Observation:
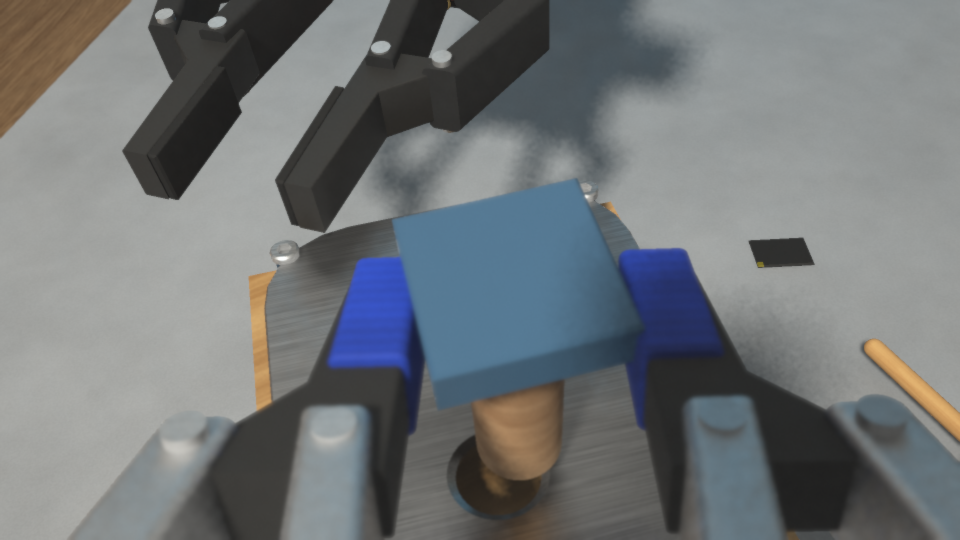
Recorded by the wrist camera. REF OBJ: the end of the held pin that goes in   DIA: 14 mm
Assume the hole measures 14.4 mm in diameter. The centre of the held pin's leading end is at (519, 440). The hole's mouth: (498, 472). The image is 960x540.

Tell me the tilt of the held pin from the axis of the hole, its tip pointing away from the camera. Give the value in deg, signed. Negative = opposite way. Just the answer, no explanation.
7
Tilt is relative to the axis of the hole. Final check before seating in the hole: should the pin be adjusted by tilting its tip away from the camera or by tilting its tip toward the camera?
It should be adjusted by tilting its tip 7° toward the camera.
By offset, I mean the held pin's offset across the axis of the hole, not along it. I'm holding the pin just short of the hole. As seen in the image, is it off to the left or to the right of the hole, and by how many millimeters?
To the right, 3.8 mm
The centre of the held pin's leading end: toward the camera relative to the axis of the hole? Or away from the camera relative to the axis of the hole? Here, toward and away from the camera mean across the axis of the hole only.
Away
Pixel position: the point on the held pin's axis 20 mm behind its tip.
(516, 377)
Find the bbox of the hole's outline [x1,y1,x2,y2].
[455, 436, 541, 511]
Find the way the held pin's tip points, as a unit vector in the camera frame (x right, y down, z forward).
[0.06, 0.62, 0.79]
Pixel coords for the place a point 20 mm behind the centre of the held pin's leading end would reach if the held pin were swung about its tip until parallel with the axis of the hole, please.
(515, 363)
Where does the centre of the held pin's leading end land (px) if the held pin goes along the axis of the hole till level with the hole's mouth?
(519, 460)
